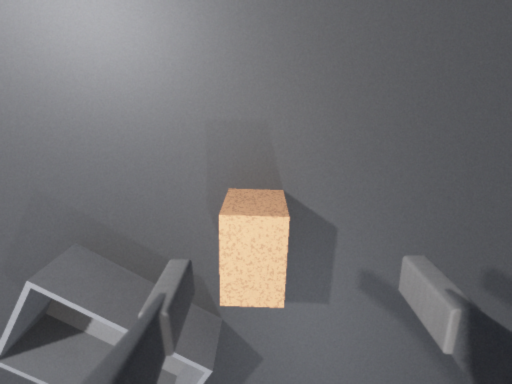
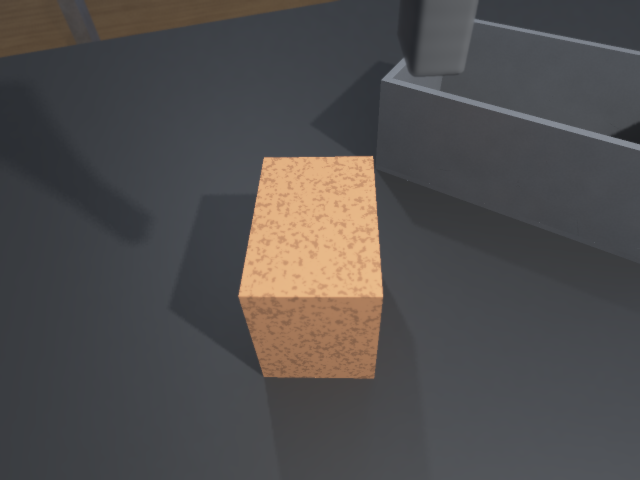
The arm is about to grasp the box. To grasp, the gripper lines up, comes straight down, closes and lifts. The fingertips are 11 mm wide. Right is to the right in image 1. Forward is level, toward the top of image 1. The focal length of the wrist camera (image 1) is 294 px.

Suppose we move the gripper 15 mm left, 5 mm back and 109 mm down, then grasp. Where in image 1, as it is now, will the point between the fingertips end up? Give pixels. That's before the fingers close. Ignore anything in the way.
(256, 191)

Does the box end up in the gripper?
No.

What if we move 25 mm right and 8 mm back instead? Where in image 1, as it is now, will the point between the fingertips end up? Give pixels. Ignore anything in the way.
(367, 295)

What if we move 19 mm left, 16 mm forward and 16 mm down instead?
(242, 212)

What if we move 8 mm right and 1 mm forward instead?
(319, 272)

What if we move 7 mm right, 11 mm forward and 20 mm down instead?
(308, 220)

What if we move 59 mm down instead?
(283, 211)

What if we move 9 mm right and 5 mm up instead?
(324, 283)

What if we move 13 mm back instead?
(294, 306)
